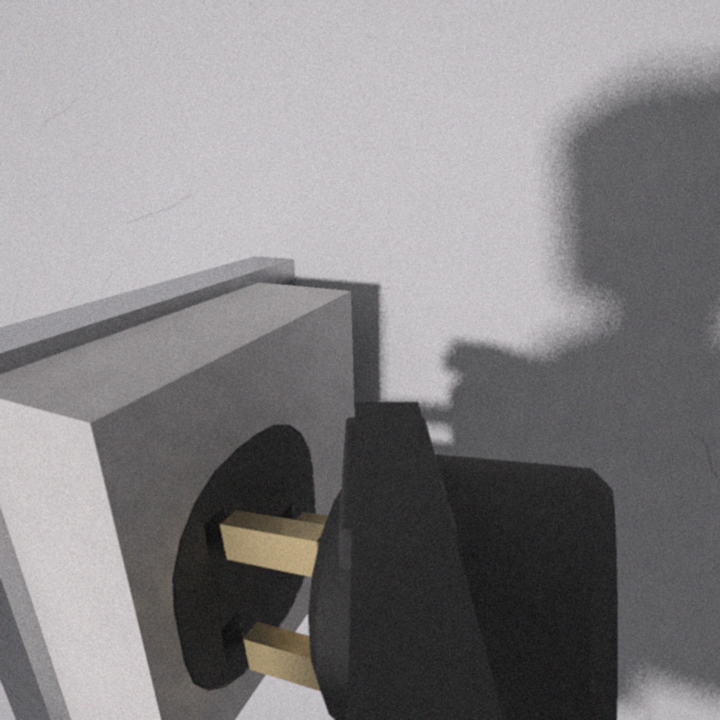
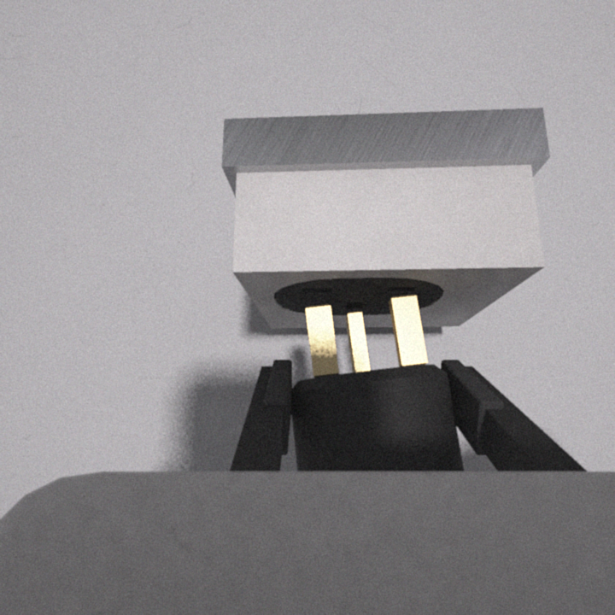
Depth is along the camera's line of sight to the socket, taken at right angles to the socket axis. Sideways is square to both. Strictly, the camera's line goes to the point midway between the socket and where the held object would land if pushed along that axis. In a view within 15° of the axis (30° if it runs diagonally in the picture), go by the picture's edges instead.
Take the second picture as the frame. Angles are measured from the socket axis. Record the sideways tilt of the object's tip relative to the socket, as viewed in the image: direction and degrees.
Left, 6°
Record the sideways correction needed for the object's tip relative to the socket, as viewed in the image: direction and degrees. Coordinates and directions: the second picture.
Right, 6°
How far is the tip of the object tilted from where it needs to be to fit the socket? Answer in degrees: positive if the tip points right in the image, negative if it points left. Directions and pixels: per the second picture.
-6°
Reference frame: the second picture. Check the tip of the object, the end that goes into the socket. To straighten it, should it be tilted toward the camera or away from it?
Away from it
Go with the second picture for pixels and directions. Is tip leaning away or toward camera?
toward
